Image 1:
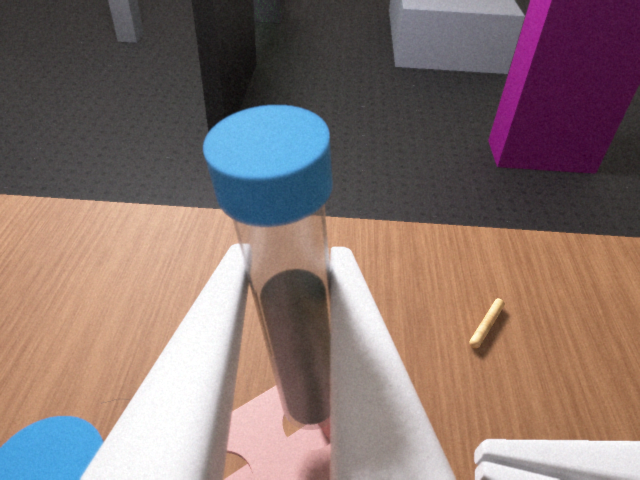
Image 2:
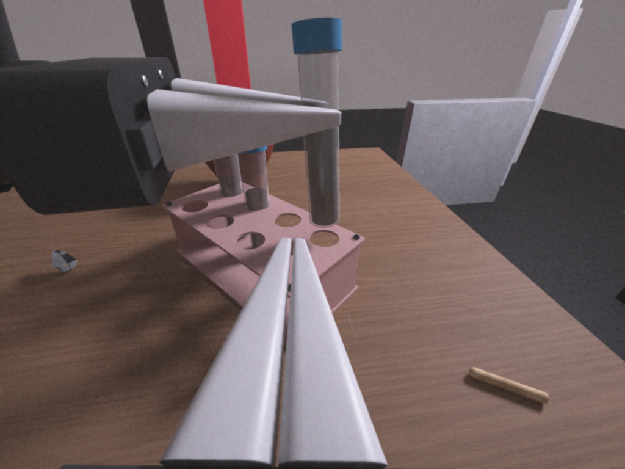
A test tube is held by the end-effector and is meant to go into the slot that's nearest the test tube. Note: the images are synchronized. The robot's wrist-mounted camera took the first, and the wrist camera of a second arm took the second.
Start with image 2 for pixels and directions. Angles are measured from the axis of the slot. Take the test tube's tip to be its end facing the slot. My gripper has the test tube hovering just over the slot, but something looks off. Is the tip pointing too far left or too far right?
Too far right.
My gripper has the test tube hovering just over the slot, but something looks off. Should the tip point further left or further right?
Further left.
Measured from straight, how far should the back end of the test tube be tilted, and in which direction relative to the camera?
5°, toward the camera
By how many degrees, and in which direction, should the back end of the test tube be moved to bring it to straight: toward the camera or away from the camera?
5°, toward the camera
